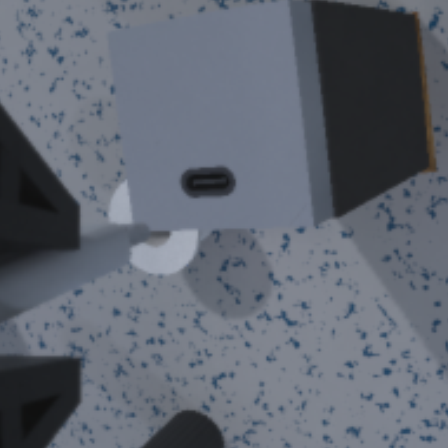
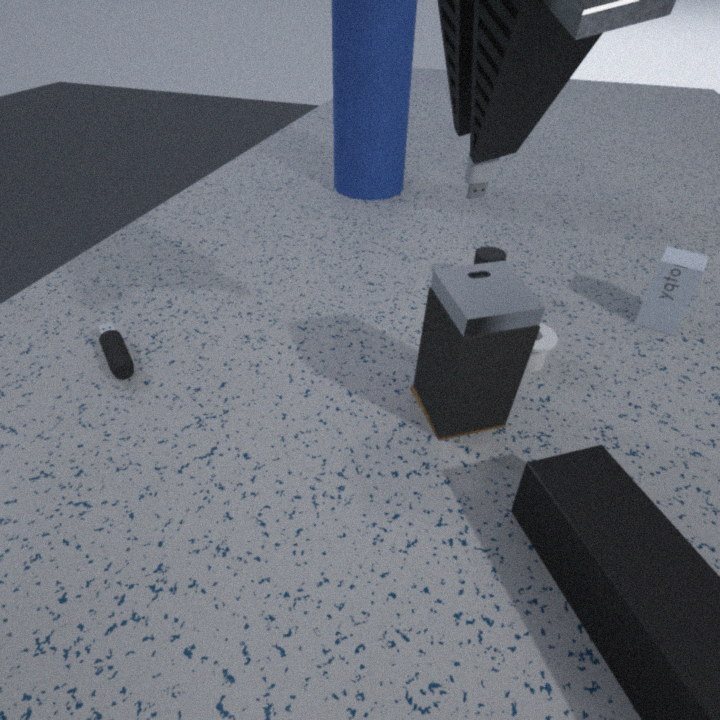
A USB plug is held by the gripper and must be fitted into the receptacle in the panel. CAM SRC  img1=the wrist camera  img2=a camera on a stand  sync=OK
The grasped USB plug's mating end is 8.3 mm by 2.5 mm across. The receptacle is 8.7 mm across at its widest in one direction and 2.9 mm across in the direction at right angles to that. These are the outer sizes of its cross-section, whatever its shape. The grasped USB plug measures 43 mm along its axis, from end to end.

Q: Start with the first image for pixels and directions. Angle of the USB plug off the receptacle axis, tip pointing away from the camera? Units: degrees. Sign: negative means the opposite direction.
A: 0.4
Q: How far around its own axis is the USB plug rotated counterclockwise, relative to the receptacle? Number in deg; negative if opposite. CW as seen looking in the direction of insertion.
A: 3.4
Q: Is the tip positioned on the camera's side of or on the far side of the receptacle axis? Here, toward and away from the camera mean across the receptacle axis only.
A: Camera's side
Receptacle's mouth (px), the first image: (207,182)
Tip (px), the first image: (125,233)
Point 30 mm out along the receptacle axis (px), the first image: (103,216)
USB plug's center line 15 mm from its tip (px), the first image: (50,263)
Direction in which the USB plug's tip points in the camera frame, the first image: [0.45, -0.29, 0.84]
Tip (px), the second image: (475,196)
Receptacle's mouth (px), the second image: (479,274)
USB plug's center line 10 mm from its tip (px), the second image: (480,172)
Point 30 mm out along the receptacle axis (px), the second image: (493,213)
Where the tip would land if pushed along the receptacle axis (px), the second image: (459,276)
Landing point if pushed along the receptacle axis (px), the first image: (255,184)
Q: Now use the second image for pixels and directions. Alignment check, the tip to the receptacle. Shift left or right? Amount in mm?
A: 8 mm right
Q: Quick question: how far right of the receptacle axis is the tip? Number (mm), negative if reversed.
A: -8
